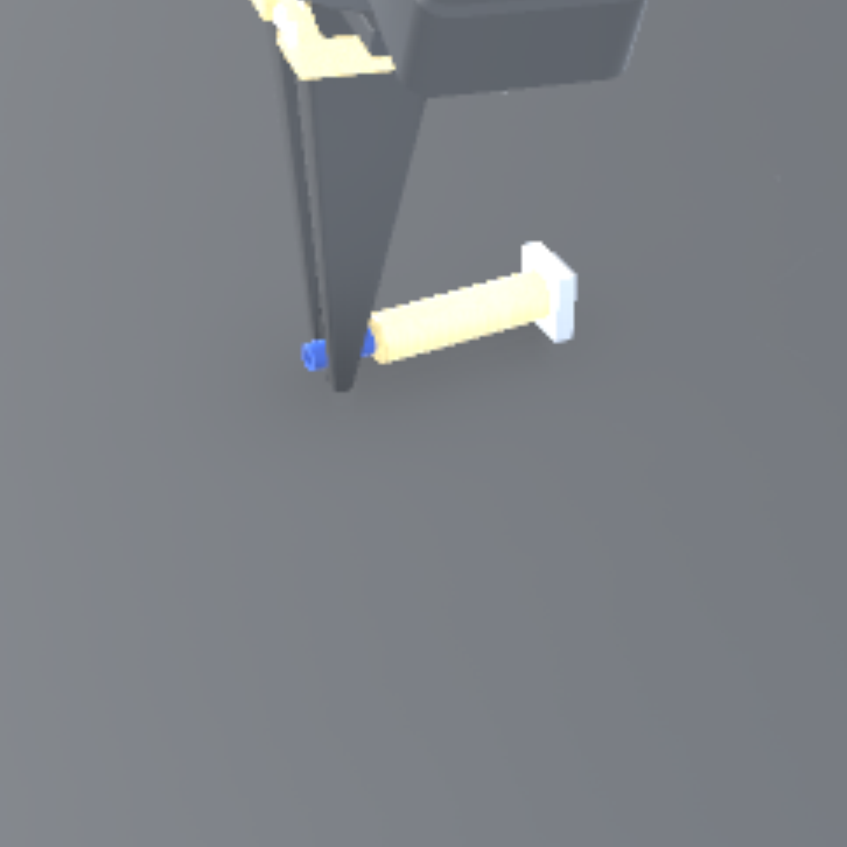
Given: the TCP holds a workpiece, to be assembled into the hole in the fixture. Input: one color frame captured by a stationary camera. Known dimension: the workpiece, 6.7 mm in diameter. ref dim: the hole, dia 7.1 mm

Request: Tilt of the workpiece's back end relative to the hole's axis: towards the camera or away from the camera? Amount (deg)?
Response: Unclear from this view: somewhere between 17° towards and 14° away. A closer look or another angle would help.
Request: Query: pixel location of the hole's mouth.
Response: (375, 339)
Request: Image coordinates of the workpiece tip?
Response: (369, 340)
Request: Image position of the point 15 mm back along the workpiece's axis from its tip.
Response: (312, 356)
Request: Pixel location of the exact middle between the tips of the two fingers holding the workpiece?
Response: (331, 371)
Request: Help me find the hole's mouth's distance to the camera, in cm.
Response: 64.3 cm
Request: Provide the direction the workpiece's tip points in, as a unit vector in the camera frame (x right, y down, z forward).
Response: [0.89, -0.28, 0.37]
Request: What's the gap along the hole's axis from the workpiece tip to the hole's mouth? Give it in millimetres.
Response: 1.4 mm
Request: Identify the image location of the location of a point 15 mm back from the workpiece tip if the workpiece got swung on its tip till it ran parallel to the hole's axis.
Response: (312, 356)
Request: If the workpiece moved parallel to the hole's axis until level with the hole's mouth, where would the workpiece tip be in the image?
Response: (374, 339)
